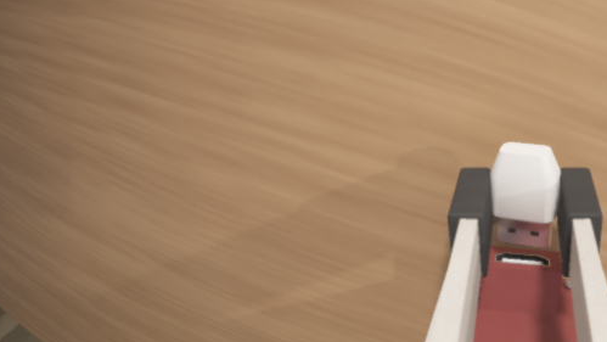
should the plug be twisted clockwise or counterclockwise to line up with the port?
counterclockwise

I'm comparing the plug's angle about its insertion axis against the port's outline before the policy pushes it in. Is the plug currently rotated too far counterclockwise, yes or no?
No.

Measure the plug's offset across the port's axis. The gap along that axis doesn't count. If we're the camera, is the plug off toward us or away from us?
toward us

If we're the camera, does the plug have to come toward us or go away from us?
away from us

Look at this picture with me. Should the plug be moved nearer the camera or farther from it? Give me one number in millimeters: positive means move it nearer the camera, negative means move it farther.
-1.6 mm

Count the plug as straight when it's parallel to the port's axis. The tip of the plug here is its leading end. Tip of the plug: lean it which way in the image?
Left

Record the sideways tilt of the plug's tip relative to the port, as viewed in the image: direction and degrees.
Right, 6°

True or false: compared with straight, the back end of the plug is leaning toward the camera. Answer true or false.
true

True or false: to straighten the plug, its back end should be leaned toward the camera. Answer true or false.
false
